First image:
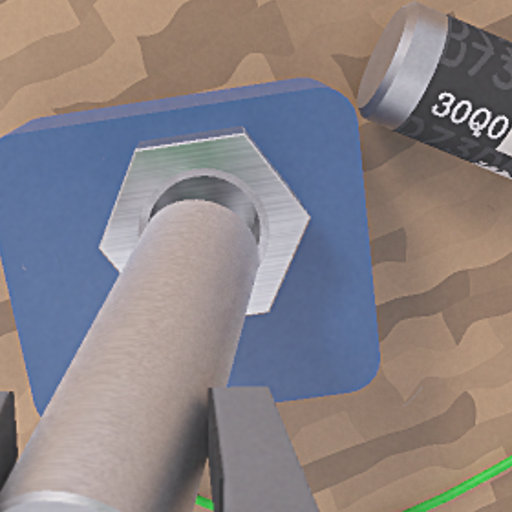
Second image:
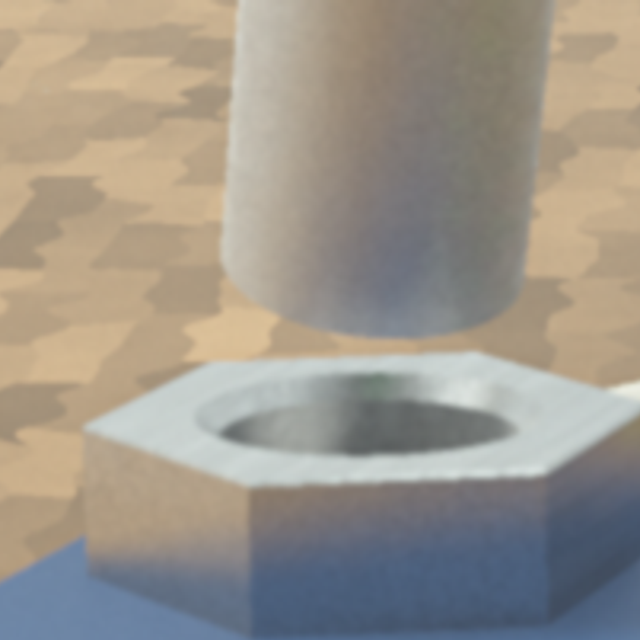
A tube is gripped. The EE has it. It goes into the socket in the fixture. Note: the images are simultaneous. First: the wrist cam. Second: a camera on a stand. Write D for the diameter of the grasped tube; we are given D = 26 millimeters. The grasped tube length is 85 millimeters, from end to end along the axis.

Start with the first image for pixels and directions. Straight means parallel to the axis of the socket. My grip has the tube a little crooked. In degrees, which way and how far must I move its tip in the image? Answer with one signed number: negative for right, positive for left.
10.8°
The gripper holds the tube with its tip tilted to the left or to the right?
The tip is tilted to the right.
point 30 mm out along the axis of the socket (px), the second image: (363, 64)
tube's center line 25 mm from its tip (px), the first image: (174, 317)
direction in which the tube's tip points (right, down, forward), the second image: [-0.09, 0.80, 0.59]
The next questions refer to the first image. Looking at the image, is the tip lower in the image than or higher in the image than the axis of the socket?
lower
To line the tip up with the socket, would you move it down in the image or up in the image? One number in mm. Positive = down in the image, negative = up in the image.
-1.3
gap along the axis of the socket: 13.3 mm
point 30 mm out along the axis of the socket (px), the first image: (203, 271)
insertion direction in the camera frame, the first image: [0.00, -0.29, 0.96]
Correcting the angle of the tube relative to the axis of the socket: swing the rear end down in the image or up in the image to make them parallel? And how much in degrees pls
13.3° up
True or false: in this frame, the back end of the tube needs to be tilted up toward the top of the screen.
True
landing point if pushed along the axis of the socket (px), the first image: (199, 239)
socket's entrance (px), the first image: (203, 233)
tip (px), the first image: (199, 254)
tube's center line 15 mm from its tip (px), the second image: (387, 103)
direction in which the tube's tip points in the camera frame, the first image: [0.19, -0.50, 0.85]
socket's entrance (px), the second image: (368, 413)
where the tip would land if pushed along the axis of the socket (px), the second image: (375, 417)
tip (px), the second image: (373, 263)
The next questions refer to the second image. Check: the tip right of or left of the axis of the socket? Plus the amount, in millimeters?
0.6 mm right
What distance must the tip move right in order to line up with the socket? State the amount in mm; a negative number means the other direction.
-0.6
